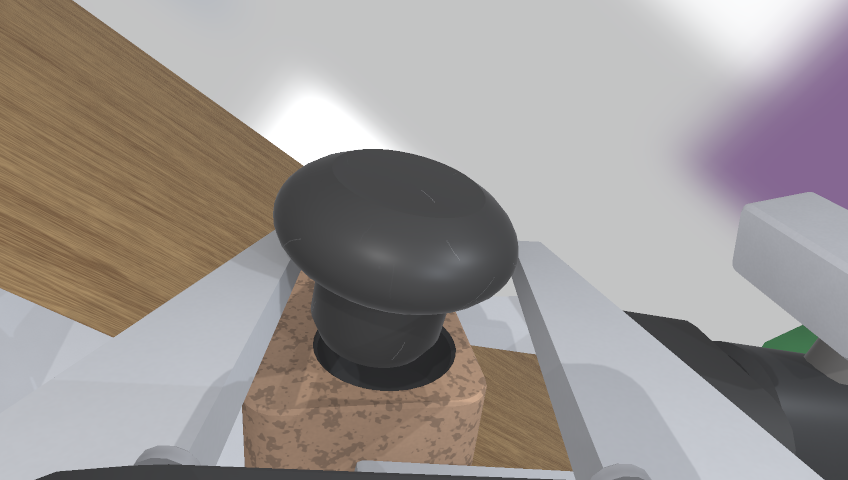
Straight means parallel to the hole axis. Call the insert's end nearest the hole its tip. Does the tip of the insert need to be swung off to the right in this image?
Yes.
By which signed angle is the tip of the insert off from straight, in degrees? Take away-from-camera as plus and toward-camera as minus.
+4°
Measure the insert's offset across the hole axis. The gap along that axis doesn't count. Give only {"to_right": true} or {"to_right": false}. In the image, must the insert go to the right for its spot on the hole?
{"to_right": true}
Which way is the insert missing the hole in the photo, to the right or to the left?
It's missing it to the left.
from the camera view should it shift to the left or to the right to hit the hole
to the right
